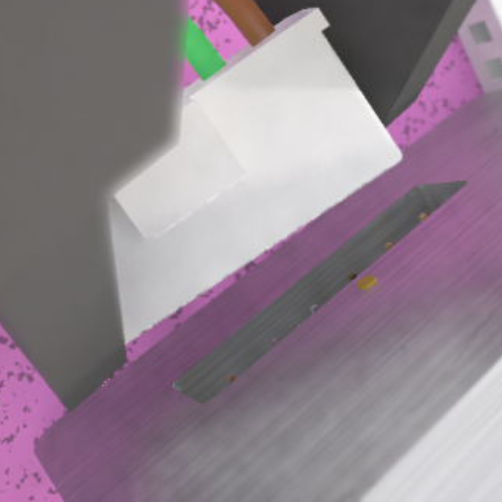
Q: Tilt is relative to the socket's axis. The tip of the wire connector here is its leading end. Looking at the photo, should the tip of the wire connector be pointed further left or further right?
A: It should be pointed further left.

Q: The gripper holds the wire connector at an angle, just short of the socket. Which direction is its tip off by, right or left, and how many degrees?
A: Right, 4 degrees

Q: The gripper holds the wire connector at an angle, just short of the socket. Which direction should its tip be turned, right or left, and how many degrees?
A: Left, 4 degrees

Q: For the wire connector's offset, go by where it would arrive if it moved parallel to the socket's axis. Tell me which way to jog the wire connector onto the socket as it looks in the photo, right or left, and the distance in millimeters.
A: Right, 6.9 millimeters

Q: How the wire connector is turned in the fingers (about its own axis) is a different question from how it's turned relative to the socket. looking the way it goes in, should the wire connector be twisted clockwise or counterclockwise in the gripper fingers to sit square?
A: counterclockwise

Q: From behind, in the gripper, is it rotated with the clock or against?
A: with

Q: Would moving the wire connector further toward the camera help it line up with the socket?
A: No

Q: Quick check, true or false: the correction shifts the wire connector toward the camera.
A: False

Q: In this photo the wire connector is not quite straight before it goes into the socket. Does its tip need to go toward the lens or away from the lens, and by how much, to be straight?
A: Toward the lens, 4°

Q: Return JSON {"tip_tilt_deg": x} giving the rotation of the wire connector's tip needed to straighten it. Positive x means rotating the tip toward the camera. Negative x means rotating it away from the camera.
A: {"tip_tilt_deg": 4}

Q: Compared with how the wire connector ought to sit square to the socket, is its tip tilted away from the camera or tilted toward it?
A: Away from the camera

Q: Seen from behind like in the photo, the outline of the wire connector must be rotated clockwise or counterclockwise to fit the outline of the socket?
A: counterclockwise

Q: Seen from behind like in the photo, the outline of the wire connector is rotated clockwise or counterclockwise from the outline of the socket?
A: clockwise
